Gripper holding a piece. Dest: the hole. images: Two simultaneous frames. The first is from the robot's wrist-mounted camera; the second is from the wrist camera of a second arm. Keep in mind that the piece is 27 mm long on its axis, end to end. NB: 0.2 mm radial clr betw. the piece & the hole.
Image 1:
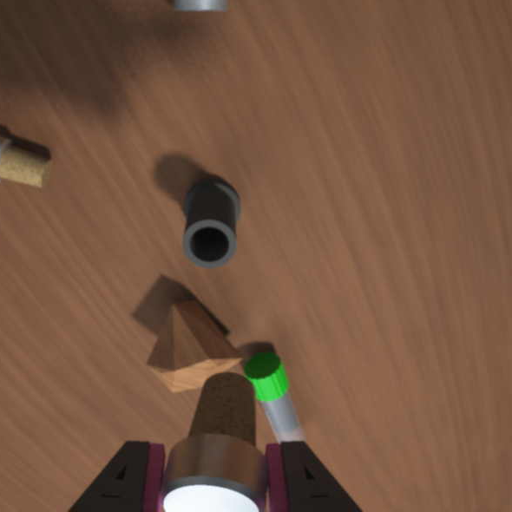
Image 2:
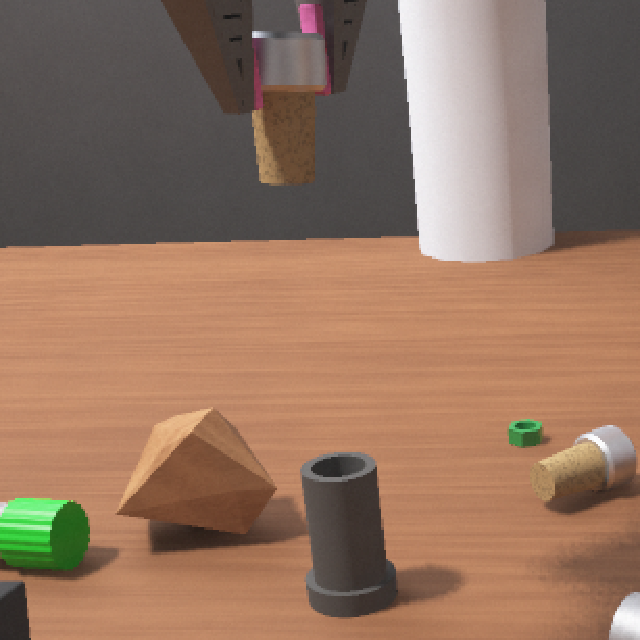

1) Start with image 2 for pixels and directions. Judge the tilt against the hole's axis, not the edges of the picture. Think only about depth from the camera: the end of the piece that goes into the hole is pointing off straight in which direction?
Toward the camera
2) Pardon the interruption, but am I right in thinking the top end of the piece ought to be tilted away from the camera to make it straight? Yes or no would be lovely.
No
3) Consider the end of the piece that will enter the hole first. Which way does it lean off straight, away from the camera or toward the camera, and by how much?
Toward the camera, 4°
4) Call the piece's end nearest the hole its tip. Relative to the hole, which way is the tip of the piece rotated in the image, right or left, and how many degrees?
Left, 4 degrees
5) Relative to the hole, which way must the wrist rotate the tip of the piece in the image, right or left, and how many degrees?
Right, 4 degrees
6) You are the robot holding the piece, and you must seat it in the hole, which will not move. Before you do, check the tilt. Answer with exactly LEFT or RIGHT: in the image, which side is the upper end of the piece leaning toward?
RIGHT
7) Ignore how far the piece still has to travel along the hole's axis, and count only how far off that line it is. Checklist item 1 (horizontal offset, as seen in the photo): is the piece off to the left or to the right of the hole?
Left
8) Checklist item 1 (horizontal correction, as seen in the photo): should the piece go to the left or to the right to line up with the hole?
Right
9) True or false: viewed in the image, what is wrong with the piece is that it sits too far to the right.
False
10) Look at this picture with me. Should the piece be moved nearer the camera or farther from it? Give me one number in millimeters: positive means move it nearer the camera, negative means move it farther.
-4.8 mm
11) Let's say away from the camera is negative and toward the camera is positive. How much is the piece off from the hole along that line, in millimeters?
+4.8 mm
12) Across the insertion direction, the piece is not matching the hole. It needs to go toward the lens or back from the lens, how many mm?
Back from the lens, 4.8 mm.
